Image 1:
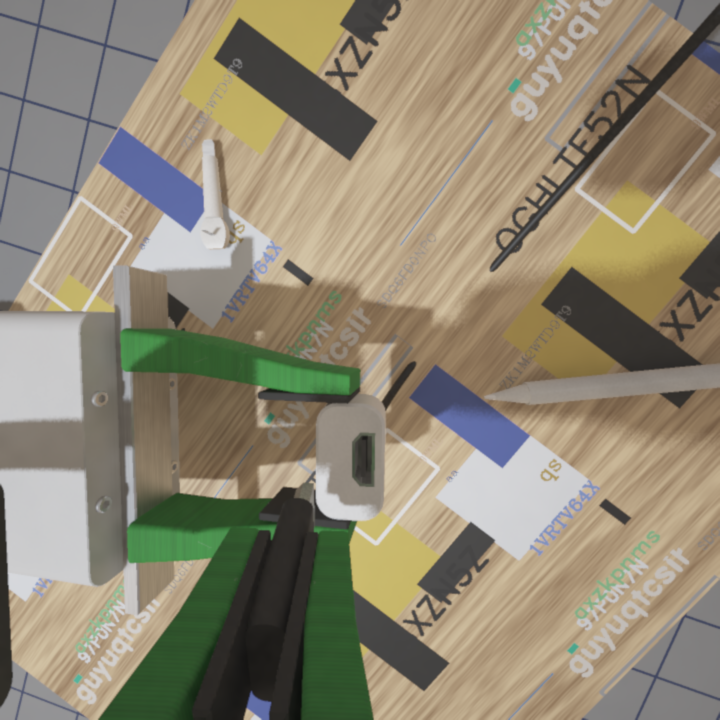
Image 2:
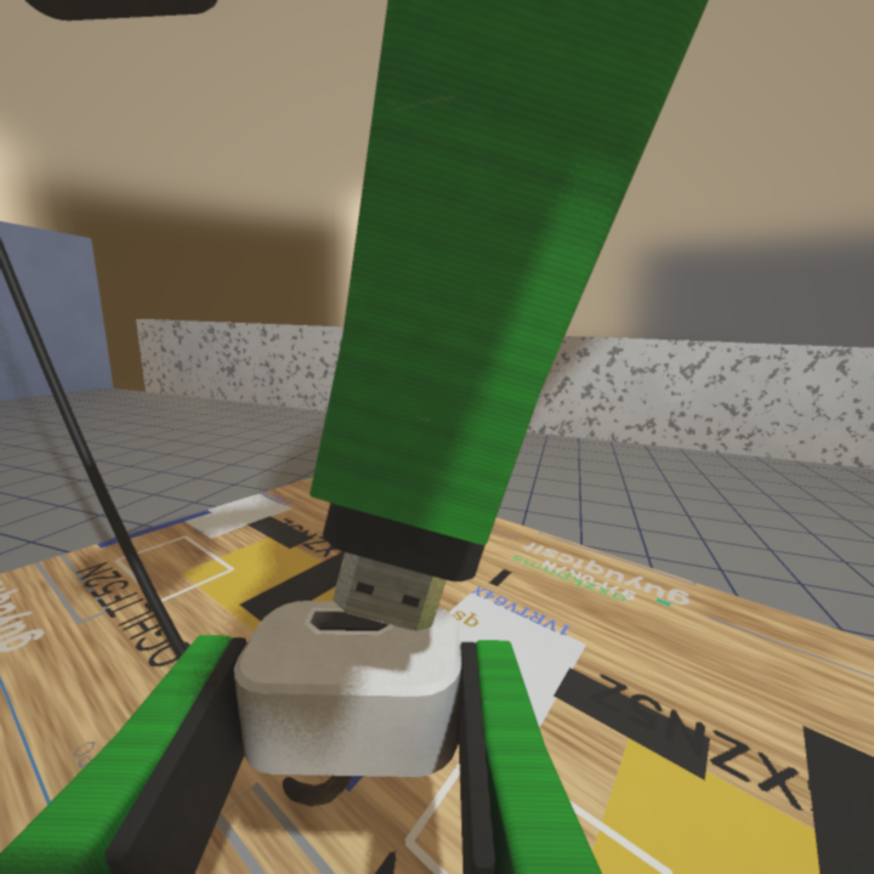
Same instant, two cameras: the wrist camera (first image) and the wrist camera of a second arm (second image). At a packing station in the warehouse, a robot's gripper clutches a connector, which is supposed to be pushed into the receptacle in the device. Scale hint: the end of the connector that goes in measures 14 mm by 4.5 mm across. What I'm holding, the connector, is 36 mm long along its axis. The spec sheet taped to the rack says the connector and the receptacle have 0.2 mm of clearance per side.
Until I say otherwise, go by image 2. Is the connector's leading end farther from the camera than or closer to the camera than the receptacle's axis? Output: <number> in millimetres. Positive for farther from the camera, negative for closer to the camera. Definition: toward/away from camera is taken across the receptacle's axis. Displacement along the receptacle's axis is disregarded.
-15
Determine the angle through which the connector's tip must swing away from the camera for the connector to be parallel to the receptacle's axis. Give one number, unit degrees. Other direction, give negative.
1
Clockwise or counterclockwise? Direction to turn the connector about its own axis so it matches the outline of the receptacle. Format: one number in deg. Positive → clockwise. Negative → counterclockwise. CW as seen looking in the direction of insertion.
-2
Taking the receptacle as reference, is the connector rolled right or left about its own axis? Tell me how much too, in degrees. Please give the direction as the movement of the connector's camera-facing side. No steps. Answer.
left, 2°
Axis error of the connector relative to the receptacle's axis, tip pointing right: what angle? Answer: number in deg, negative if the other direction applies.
-15
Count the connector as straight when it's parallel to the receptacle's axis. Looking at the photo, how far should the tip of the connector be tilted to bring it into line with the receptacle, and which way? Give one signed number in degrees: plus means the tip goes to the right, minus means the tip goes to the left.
15°
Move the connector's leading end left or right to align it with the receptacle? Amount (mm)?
left, 5 mm
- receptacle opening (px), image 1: (363, 459)
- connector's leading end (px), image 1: (305, 504)
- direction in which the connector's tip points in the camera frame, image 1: [0.02, -0.32, 0.95]
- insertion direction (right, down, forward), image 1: [0.08, -0.06, 0.99]
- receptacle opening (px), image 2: (351, 621)
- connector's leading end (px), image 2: (382, 612)
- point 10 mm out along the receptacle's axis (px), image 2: (349, 571)
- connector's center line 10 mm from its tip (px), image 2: (401, 547)
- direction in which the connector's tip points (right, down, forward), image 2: [-0.27, 0.95, 0.17]
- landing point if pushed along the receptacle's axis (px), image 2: (384, 689)
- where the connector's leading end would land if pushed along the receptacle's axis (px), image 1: (316, 482)
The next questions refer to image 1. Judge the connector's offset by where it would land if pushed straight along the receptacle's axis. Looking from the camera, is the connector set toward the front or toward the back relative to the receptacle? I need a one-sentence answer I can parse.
It is set toward the back.
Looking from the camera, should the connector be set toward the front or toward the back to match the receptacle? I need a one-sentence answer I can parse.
It should be set toward the front.
